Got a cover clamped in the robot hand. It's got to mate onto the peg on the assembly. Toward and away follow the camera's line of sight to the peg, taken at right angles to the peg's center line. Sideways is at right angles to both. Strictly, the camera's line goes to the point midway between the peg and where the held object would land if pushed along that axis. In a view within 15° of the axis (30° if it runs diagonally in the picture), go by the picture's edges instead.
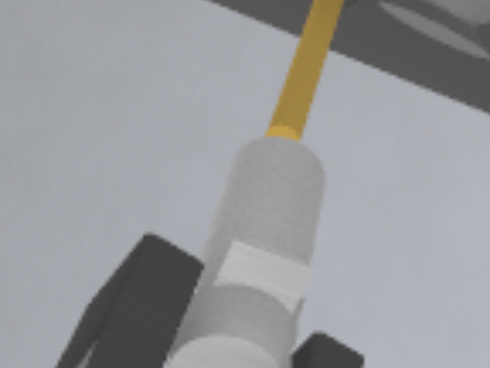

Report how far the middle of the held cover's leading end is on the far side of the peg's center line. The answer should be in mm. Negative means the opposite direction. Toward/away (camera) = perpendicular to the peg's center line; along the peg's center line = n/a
0
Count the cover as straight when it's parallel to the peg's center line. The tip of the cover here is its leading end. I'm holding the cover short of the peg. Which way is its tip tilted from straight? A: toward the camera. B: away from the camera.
B
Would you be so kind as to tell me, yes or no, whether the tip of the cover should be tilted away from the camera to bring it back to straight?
No
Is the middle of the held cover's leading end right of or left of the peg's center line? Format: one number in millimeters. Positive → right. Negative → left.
+1
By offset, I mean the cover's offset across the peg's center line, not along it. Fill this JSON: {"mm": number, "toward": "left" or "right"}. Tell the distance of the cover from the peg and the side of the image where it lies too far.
{"mm": 1, "toward": "right"}
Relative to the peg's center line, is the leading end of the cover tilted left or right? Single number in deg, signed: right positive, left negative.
-2
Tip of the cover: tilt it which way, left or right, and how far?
2° to the right
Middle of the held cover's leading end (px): (279, 175)
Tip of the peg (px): (282, 139)
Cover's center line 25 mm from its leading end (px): (257, 259)
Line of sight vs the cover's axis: 32 degrees
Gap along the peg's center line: 10 mm
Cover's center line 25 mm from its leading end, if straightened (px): (250, 263)
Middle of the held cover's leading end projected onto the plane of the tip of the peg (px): (289, 144)
